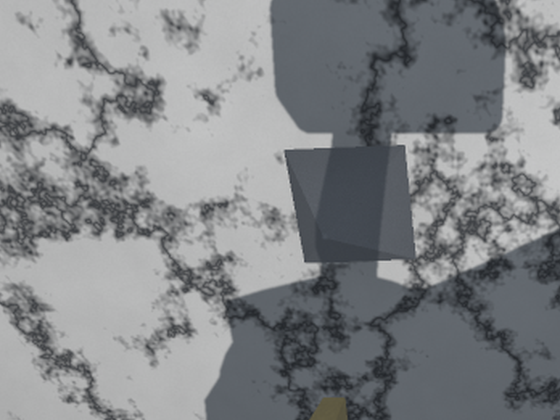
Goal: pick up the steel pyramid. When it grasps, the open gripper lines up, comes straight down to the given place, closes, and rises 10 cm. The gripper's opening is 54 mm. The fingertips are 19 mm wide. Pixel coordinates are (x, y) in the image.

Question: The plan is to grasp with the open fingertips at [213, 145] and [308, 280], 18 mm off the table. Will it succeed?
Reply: No.
